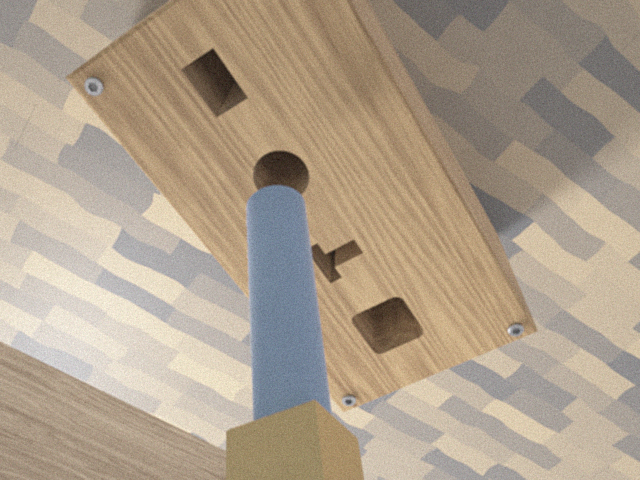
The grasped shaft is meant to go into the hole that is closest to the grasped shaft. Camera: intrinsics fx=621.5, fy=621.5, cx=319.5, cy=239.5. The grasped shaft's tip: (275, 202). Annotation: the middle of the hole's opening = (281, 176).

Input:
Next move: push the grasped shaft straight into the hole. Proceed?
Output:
No. Tilt the grasped shaft's back end 11° left and 14° closer to the camera, pivoting on its tip. Then push it straight in.
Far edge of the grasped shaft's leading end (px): (271, 217)
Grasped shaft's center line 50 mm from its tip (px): (289, 379)
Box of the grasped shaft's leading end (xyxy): [254, 186, 297, 218]
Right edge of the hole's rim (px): (308, 182)
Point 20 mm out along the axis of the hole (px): (273, 211)
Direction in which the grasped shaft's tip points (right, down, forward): [-0.10, -0.72, 0.69]
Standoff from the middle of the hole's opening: 15 mm
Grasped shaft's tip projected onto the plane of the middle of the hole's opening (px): (281, 176)
